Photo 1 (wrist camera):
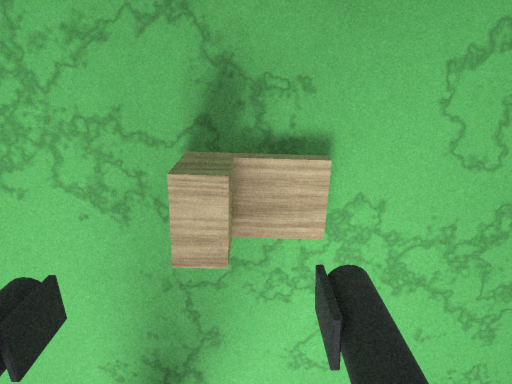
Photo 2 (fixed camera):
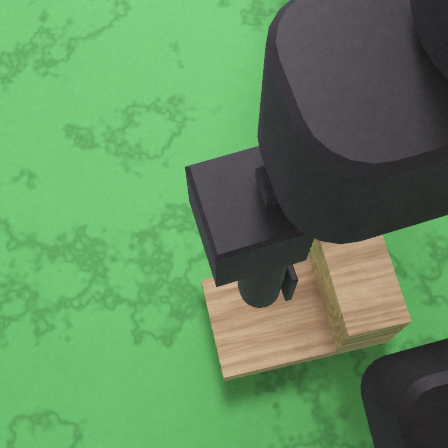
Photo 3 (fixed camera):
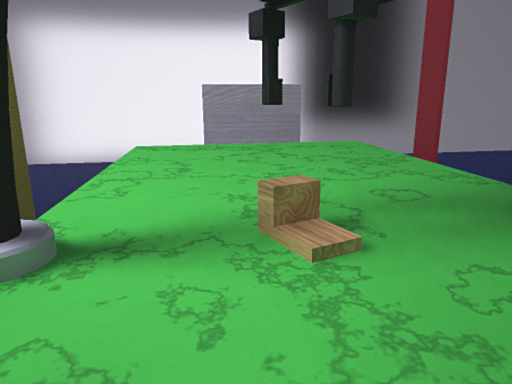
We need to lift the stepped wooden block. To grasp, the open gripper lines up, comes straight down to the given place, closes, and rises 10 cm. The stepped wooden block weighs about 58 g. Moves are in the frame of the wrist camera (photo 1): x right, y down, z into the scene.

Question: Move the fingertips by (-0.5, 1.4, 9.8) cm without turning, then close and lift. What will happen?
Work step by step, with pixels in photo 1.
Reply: Open fingertips: (145, 270) and (277, 265)
Their height above the table: 2.5 cm
Way in: clear.
Between the pads: nothing. They close 0.5 cm to the side of it.
Answer: The fingers miss it, and close on air.
